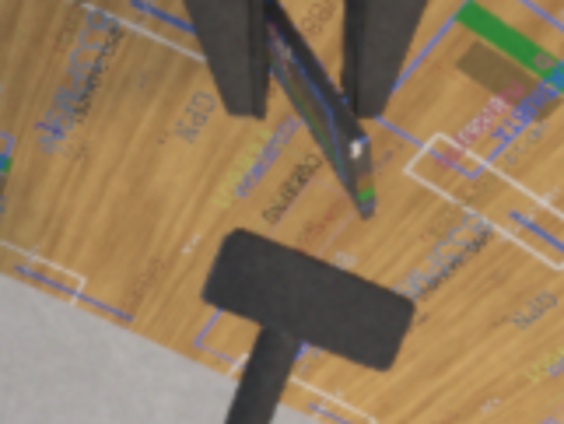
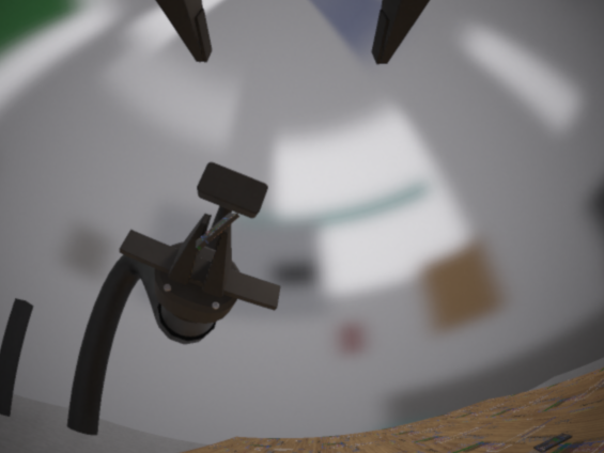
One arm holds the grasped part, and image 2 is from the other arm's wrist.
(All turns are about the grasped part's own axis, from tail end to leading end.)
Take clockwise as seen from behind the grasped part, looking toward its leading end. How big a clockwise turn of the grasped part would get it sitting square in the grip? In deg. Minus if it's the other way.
29.6

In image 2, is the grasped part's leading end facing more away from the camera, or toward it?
Toward
